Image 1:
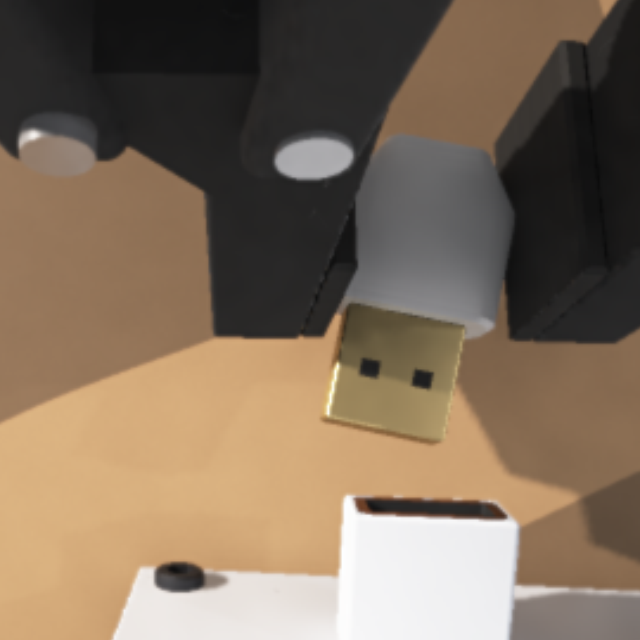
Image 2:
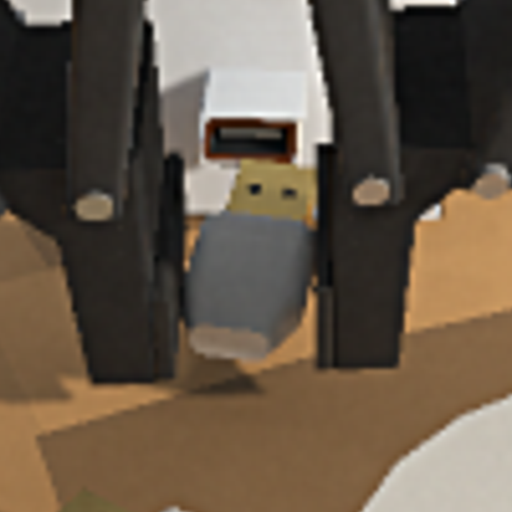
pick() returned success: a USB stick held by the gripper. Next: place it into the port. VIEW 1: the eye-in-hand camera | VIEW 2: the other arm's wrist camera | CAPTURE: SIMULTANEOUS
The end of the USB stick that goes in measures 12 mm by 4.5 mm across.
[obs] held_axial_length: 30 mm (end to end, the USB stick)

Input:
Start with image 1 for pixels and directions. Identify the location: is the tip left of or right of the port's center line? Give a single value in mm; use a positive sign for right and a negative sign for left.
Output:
-5

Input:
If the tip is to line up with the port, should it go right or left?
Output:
Right

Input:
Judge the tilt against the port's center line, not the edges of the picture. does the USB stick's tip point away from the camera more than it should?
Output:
no

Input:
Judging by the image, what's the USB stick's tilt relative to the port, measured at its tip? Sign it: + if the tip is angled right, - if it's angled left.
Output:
-7°

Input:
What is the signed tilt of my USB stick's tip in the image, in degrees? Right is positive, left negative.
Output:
-7°
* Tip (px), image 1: [380, 431]
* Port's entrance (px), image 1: [428, 507]
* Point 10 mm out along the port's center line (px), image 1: [435, 410]
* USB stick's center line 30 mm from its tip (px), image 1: [436, 152]
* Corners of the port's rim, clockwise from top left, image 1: [364, 499], [484, 504], [496, 517], [369, 511]
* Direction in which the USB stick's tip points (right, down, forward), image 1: [-0.22, 0.97, -0.09]
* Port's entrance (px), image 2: [250, 140]
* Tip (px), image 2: [280, 173]
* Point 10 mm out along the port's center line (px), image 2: [246, 173]
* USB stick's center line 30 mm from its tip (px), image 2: [229, 342]
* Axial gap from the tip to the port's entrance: 7 mm
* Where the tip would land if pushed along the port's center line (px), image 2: [282, 148]
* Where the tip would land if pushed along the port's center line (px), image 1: [376, 502]

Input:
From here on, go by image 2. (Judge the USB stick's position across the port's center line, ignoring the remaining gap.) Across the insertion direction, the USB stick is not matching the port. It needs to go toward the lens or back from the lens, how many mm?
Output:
Toward the lens, 1 mm.
